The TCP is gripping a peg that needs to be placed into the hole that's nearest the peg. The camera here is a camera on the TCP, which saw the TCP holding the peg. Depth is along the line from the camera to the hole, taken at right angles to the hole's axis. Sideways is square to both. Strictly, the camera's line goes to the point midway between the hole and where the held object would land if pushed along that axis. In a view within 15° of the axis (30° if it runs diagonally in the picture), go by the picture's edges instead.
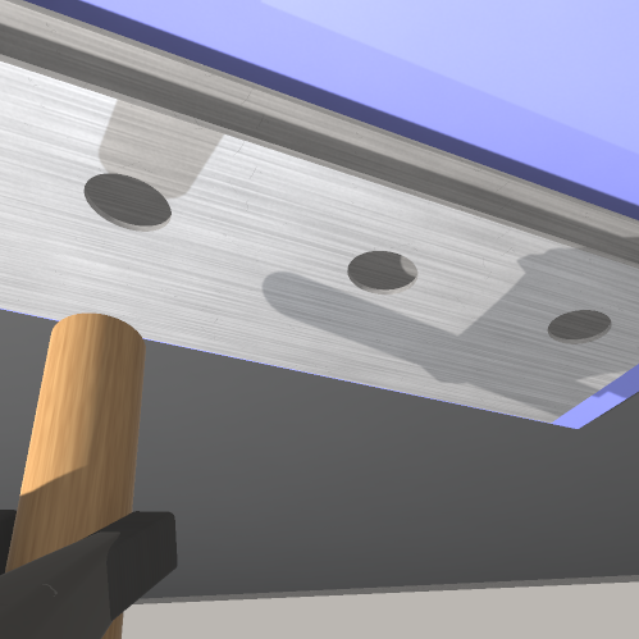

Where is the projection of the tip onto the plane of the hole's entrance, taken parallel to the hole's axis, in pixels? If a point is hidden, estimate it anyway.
(130, 207)
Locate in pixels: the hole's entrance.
(128, 204)
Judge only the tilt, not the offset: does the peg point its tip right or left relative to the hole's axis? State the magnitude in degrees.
Left, 3.1 degrees
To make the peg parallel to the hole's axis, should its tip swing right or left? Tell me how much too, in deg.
Right, 3.1 degrees
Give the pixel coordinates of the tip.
(99, 344)
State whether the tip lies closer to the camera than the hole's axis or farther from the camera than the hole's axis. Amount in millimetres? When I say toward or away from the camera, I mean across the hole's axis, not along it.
Farther, 1.0 mm
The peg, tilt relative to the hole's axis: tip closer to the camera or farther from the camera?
Farther
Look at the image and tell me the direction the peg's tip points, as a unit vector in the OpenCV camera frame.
[-0.17, -0.82, 0.55]
